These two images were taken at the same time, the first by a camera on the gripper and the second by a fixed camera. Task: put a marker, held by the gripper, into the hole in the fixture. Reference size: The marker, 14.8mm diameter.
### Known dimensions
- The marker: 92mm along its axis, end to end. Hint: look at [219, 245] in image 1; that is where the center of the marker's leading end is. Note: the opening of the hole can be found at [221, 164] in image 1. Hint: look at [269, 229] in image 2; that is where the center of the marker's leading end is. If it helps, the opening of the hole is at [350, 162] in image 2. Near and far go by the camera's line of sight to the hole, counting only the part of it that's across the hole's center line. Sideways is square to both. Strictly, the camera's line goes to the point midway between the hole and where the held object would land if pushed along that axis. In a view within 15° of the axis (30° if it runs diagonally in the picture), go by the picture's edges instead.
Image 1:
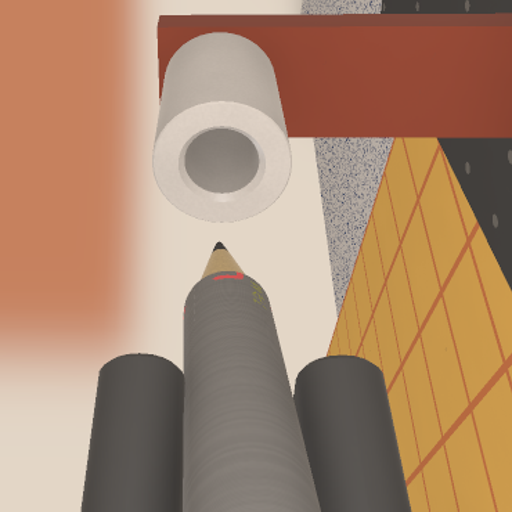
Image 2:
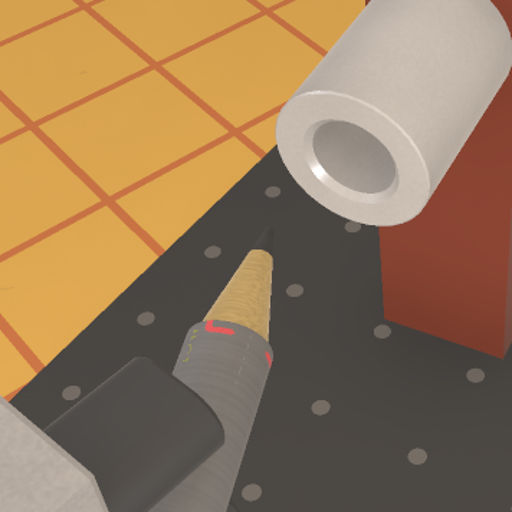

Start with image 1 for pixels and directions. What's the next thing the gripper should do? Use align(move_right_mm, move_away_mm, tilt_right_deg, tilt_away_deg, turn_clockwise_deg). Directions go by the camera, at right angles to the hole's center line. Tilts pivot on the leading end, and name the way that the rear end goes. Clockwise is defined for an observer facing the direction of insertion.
align(1.0, -4.8, -3, 15, 0)

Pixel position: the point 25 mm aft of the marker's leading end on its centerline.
[226, 307]

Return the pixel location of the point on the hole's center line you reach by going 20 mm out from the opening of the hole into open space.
[223, 216]

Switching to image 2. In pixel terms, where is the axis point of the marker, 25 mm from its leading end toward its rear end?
[232, 339]

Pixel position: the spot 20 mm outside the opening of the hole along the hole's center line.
[301, 230]

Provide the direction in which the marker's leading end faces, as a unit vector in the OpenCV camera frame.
[0.15, -0.75, 0.65]

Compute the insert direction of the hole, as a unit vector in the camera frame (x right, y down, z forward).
[0.40, -0.67, 0.63]

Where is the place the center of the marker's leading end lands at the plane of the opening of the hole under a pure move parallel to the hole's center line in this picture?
[328, 152]

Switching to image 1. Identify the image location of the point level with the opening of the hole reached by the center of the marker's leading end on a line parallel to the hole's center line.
[218, 182]
